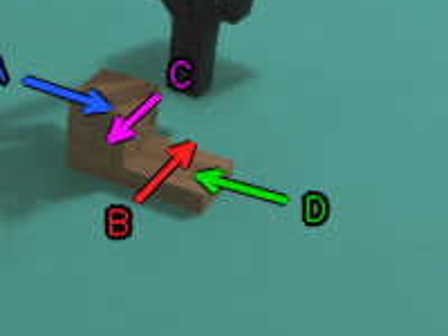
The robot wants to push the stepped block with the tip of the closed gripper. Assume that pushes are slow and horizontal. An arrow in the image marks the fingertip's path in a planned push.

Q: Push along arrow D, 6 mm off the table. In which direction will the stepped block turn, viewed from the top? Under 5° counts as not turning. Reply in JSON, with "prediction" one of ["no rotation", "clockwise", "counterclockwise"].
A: {"prediction": "no rotation"}
